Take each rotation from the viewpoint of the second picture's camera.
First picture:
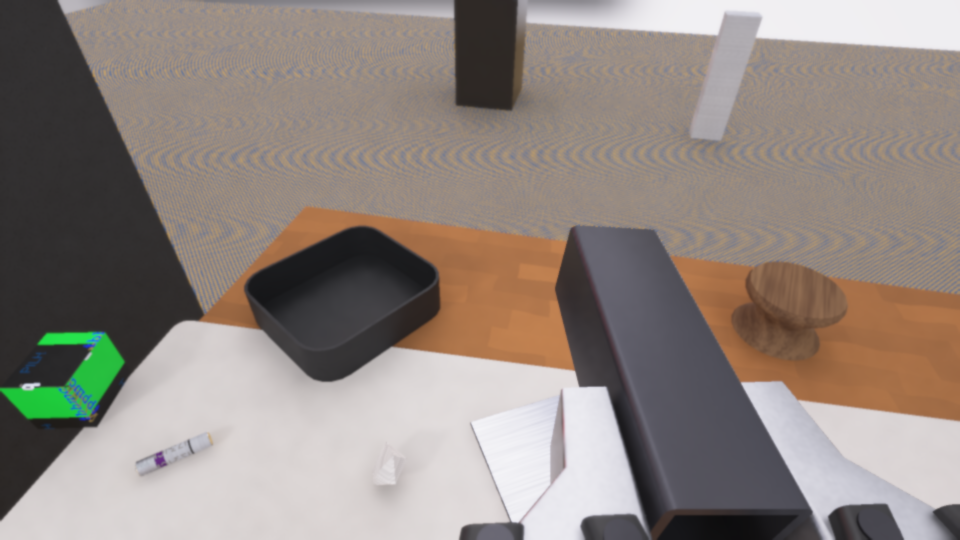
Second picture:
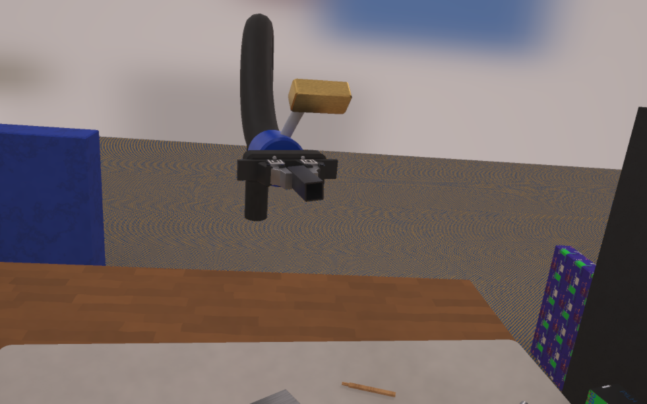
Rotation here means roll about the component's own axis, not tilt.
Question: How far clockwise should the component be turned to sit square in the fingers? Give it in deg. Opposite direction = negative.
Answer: 5

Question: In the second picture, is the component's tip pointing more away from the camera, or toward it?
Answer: Toward

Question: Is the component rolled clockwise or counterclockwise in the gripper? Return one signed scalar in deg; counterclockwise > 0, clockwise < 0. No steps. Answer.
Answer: 5
